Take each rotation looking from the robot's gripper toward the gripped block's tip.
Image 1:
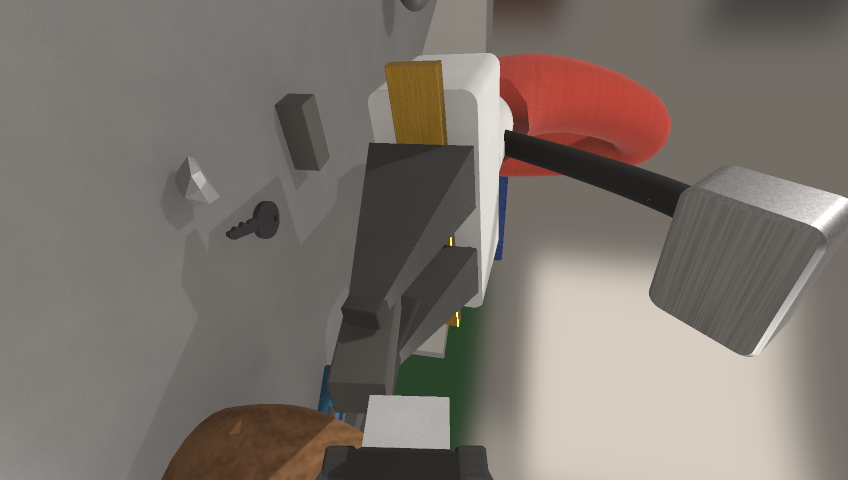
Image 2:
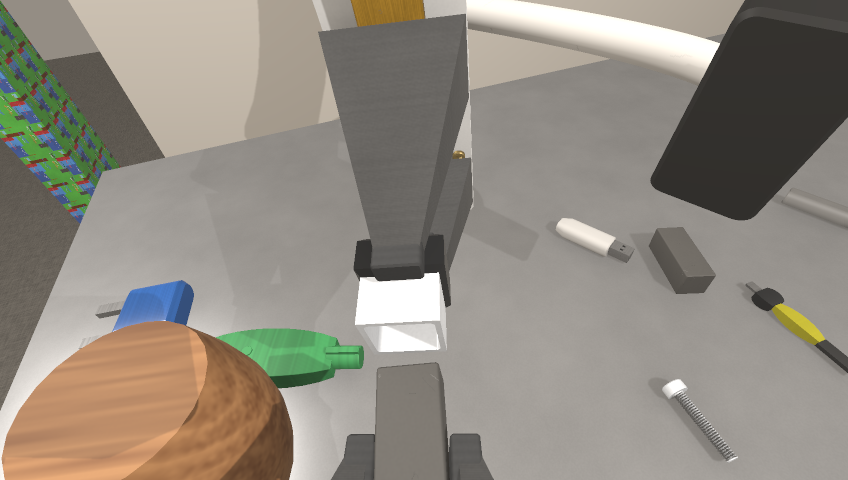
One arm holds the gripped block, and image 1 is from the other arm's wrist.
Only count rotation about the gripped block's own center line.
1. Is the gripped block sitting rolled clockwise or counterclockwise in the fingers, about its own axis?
counterclockwise
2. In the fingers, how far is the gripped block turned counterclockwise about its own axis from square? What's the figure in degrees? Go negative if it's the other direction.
+6
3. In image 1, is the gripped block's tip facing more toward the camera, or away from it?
toward
